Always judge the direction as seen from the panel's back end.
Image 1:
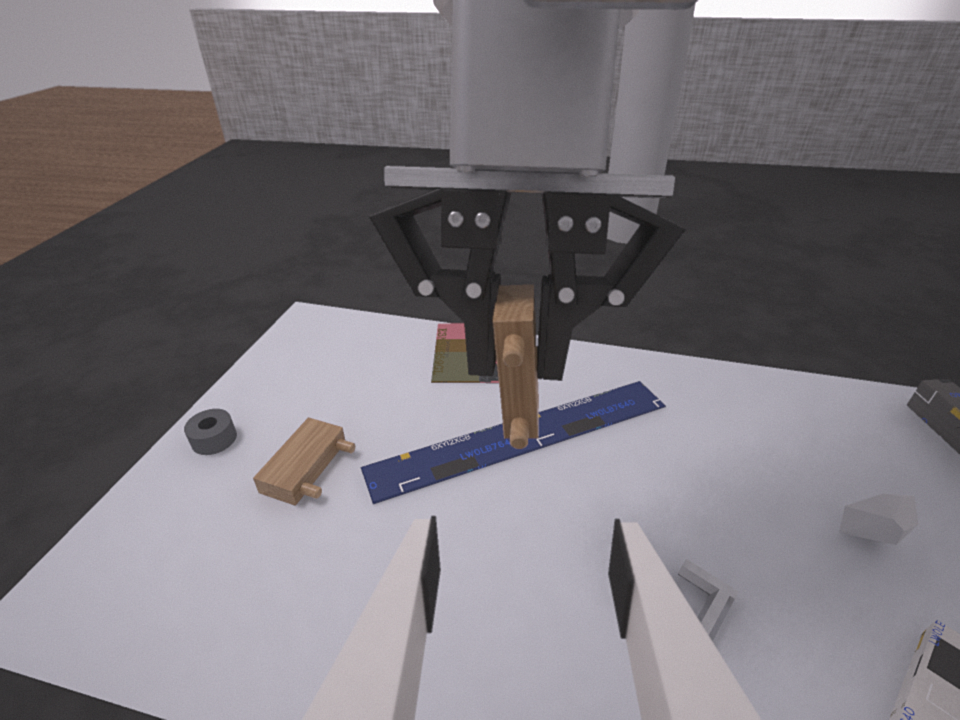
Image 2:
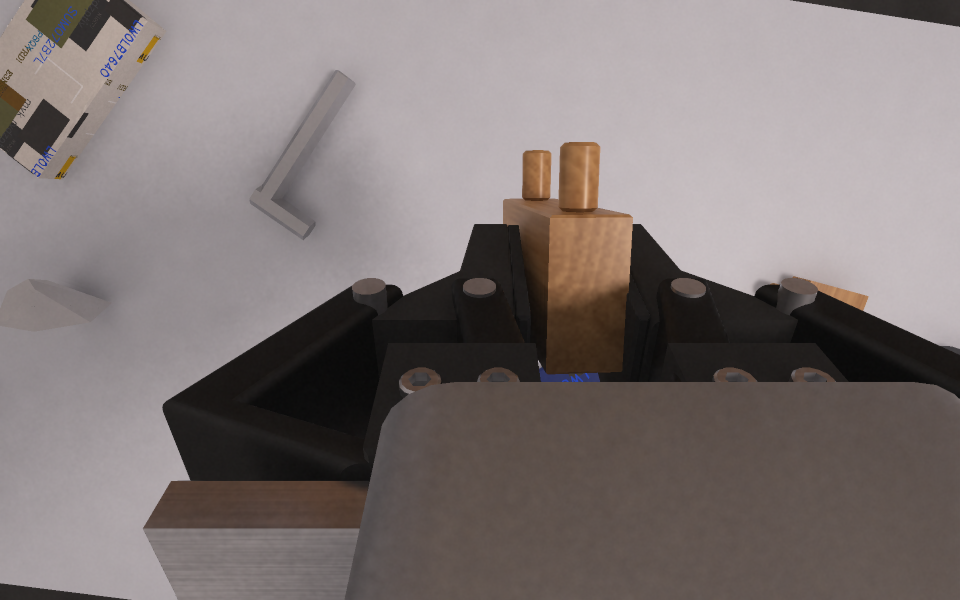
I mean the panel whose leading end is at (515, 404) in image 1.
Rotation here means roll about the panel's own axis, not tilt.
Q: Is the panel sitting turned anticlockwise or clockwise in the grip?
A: clockwise

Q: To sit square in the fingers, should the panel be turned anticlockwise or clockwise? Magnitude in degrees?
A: anticlockwise, 5.8 degrees
